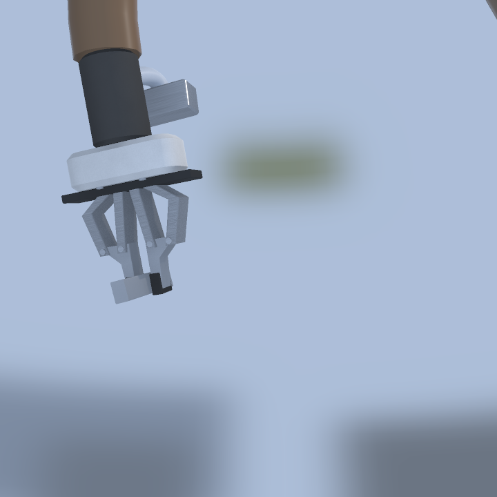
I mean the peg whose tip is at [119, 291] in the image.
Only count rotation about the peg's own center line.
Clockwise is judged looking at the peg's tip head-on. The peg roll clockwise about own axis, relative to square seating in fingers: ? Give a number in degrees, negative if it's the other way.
-5
